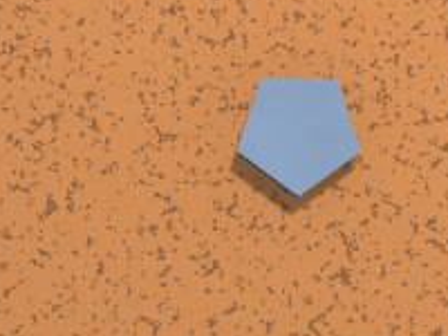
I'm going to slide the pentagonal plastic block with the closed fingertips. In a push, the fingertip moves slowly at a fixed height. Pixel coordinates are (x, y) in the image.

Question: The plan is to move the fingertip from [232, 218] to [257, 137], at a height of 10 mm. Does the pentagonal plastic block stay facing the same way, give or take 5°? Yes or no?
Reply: No
